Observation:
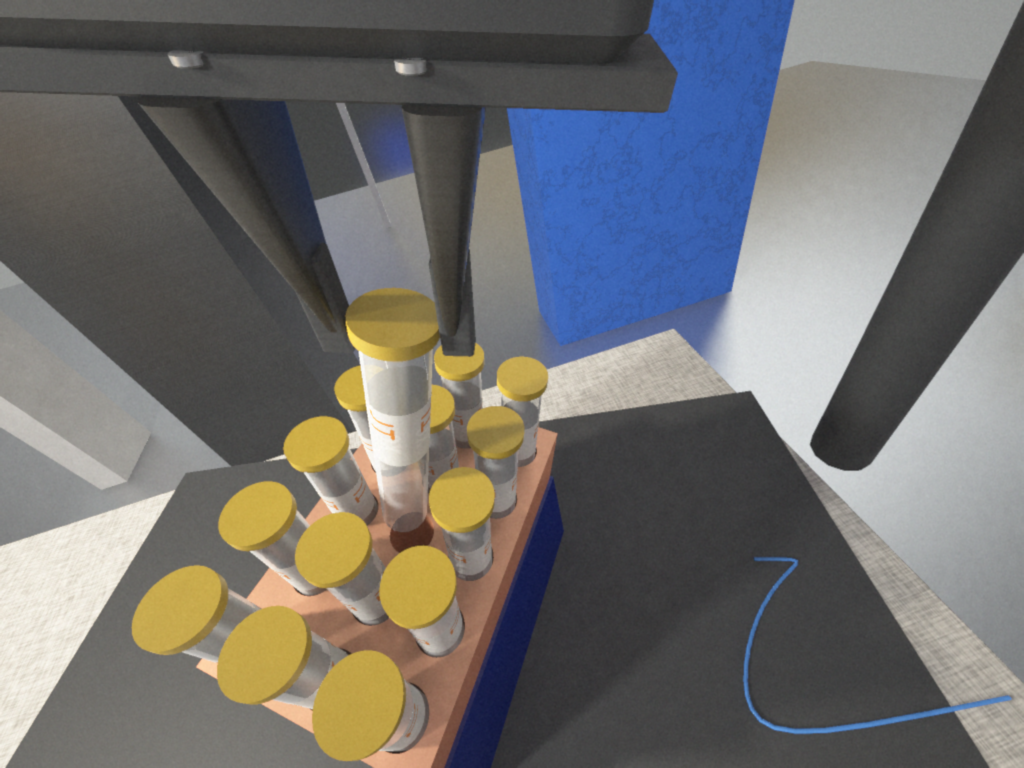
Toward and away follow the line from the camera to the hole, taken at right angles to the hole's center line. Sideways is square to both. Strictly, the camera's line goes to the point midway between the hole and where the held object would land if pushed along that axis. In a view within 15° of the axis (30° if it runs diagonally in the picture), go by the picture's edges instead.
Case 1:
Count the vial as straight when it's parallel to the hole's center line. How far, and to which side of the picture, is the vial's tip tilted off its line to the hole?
7.6° to the left
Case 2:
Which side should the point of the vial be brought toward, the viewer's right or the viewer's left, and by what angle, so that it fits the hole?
The viewer's right, 7.6°
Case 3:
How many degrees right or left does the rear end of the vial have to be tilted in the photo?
7.6° left.
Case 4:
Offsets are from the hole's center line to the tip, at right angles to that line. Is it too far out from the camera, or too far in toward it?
Too far out from the camera, 1.4 mm.
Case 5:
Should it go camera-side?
Yes.
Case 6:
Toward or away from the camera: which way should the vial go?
Toward the camera
